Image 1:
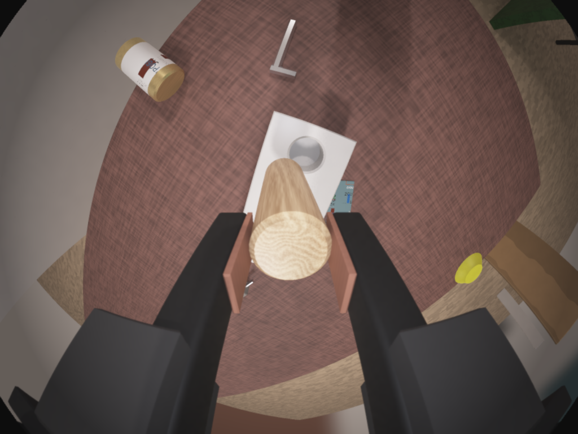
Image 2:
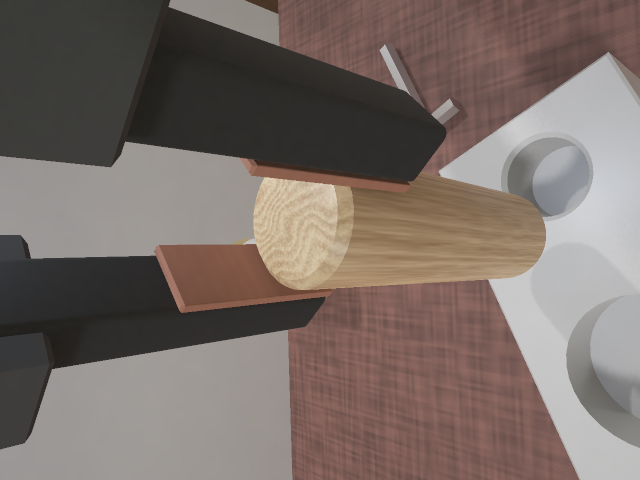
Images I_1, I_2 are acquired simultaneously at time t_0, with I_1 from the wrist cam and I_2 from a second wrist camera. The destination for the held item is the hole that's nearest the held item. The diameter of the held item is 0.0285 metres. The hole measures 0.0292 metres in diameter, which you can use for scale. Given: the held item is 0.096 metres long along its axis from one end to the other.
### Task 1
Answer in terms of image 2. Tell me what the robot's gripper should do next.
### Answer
Tilt the held item's tail end 2° toward the bottom of the picture, pivoting on its leading end. Move the held item 22 mm toward the top of the picture. Then slide it straight in.
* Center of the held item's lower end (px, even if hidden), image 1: [284, 176]
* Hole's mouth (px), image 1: [306, 155]
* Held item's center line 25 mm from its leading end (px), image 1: [284, 186]
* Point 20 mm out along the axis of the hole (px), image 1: [308, 159]
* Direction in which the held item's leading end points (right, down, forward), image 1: [-0.05, -0.44, 0.90]
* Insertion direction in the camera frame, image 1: [0.00, -0.44, 0.90]
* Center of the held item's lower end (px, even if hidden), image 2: [504, 236]
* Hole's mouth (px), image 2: [543, 176]
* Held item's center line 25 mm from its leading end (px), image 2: [468, 232]
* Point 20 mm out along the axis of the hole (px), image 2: [519, 171]
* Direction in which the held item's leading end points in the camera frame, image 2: [0.71, 0.03, 0.71]
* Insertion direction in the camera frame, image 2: [0.73, 0.00, 0.68]
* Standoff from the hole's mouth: 23 mm
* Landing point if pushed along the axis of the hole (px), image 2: [532, 236]
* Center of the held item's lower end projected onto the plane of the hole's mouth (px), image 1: [284, 169]
